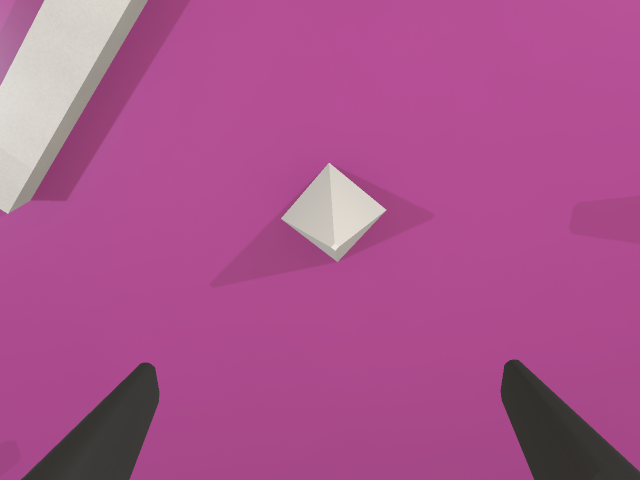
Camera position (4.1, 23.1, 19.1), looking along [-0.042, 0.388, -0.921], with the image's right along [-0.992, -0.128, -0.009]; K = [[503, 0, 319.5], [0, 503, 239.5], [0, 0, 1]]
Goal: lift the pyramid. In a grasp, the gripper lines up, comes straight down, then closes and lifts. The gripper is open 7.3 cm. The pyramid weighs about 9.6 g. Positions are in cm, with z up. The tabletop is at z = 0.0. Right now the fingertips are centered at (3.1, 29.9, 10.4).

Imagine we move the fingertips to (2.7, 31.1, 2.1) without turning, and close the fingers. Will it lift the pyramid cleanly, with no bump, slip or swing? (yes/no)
no

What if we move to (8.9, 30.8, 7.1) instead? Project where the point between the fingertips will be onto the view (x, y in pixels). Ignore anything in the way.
(111, 302)

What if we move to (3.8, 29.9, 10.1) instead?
(295, 364)

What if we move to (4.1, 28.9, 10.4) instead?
(283, 333)

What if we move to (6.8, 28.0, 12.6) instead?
(107, 341)

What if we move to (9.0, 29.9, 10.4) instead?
(46, 347)
